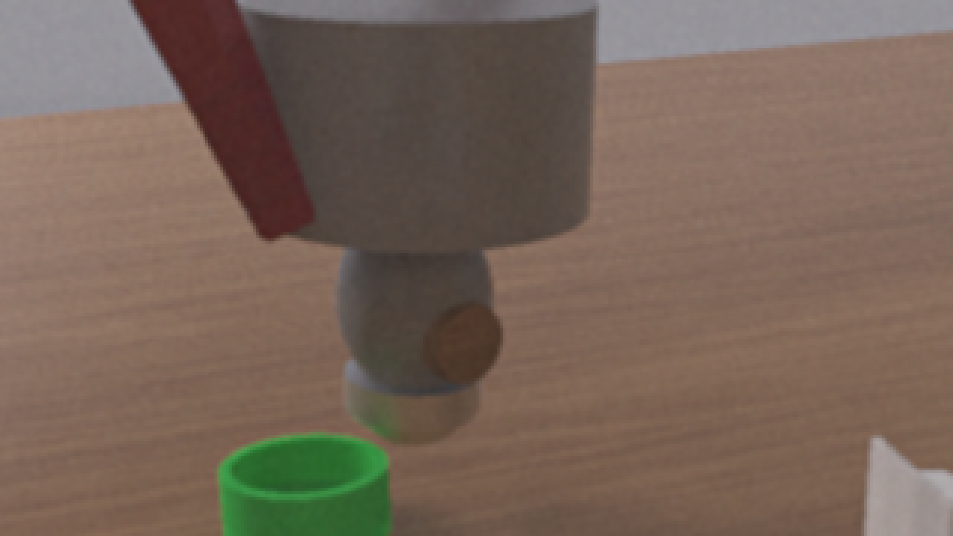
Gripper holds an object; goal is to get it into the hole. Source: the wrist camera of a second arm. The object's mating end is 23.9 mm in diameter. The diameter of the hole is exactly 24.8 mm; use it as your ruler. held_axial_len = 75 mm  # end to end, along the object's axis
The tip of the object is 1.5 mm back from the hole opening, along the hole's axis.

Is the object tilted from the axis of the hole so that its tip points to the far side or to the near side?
Far side

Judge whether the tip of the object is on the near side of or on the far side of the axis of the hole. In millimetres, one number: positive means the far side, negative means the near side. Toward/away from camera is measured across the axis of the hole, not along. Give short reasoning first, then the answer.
Tip at [412, 429], hole at [303, 464]
Gap along the axis ≈ 1.5 mm
Pushed straight in, it lands at [413, 437]
Its miss has a component of 20.8 px to the far side
Scale that way ≈ 2.14 px/mm
Offset = 20.8 / 2.14 = 9.7 mm
Final answer: 9.7

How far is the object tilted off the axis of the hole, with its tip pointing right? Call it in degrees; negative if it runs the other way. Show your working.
Tip at [412, 429]
50 mm back along its center line: [416, 150]
If it were straight, that would be at [397, 148]
The difference has a component of 17.7 px right
At about 5.96 px/mm, that's 17.7 / 5.96 = 3.0 mm
Its upper end leans asin(3.0 / 50) = 3° that way, so its tip points left
Final answer: -3

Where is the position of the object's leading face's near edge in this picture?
[414, 445]

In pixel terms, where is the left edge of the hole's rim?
[230, 469]

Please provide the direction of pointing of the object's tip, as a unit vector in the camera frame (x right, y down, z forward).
[0.00, 0.97, 0.25]

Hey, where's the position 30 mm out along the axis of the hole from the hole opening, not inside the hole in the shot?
[291, 292]

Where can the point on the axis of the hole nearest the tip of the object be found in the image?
[303, 456]
